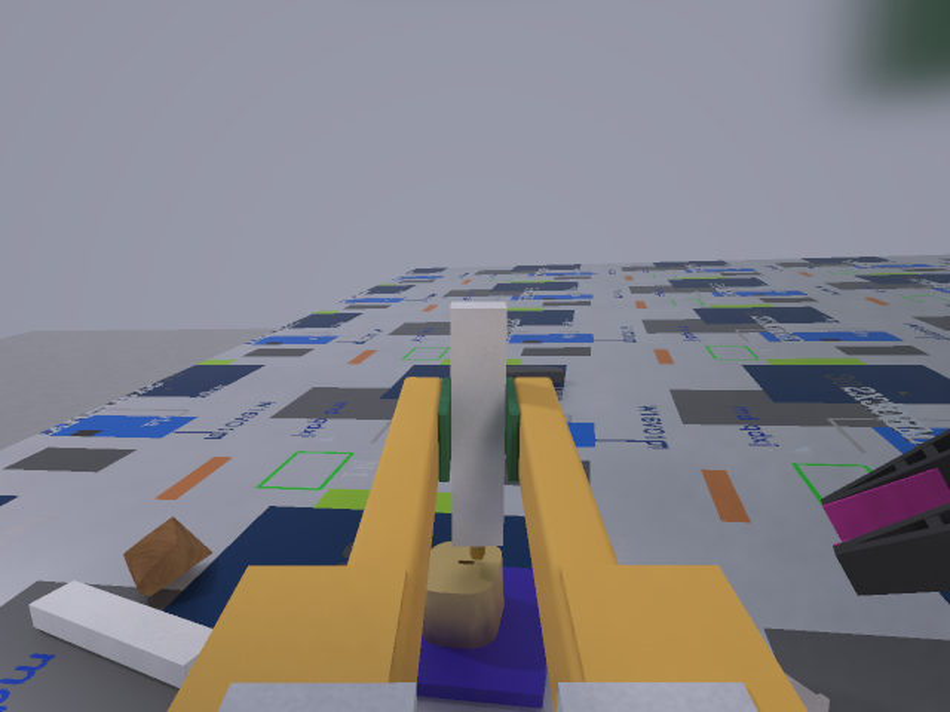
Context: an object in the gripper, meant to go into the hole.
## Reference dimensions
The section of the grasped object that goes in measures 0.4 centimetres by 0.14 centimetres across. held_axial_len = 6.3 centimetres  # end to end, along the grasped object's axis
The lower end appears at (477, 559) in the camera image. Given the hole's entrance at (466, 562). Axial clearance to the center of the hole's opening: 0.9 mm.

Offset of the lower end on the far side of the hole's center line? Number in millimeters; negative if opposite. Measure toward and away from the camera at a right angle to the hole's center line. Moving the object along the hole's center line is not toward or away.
-0.2

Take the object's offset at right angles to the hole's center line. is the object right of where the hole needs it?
yes

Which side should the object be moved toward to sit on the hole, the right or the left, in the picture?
left

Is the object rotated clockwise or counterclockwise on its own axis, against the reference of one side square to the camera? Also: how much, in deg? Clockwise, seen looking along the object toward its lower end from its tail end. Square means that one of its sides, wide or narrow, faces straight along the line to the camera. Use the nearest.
Unclear from this view: probably between 24 degrees clockwise and 16 degrees counterclockwise. I'd look again from closer, or from another side.

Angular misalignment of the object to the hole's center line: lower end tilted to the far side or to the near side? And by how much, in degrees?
Far side, 3 degrees

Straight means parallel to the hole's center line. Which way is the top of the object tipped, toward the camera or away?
toward

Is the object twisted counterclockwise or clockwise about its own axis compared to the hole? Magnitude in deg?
Hard to tell from this view: somewhere between 1 degree counterclockwise and 41 degrees counterclockwise. I'd look again from closer, or from another side.

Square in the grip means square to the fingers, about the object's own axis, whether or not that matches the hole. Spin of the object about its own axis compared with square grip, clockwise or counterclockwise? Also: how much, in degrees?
Hard to tell from this view: probably between 12 degrees clockwise and 28 degrees counterclockwise. I'd look again from closer, or from another side.

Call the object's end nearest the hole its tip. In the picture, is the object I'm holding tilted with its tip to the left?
Yes

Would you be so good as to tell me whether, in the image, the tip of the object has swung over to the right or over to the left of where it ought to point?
It has swung 3° over to the left.
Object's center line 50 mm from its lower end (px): (478, 363)
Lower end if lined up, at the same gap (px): (466, 559)
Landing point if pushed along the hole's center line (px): (477, 562)
